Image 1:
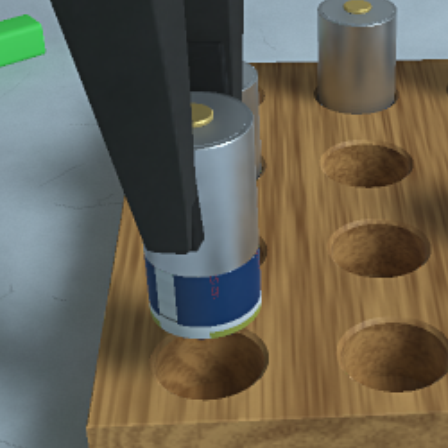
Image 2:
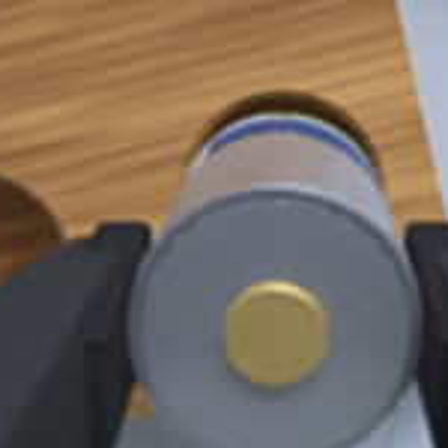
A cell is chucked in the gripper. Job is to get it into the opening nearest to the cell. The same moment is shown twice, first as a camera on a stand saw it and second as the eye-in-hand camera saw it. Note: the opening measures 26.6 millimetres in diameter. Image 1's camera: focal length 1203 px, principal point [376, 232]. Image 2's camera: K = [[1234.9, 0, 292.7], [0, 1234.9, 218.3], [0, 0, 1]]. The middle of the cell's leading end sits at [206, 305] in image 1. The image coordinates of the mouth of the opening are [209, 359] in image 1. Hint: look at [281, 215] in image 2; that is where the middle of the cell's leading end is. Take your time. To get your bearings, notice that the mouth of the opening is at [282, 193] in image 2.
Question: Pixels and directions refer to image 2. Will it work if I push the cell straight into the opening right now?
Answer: Yes. It's lined up and straight, so guide it straight in.

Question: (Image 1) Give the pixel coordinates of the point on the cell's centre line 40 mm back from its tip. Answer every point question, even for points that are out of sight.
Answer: [195, 158]

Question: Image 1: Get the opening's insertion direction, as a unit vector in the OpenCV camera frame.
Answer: [-0.02, 0.83, 0.56]

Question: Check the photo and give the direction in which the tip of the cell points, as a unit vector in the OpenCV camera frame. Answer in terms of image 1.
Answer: [-0.02, 0.83, 0.56]

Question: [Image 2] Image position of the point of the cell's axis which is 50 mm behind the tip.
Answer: [275, 332]

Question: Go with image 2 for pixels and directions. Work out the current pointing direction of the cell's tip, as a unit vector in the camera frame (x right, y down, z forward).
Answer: [0.00, -0.21, 0.98]

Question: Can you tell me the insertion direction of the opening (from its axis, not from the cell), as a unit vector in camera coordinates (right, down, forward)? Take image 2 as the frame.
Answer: [0.00, -0.20, 0.98]

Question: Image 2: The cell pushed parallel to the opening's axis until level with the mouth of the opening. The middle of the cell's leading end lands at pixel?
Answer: [282, 191]

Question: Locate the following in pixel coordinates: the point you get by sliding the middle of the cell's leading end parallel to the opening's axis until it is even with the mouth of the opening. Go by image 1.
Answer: [210, 359]
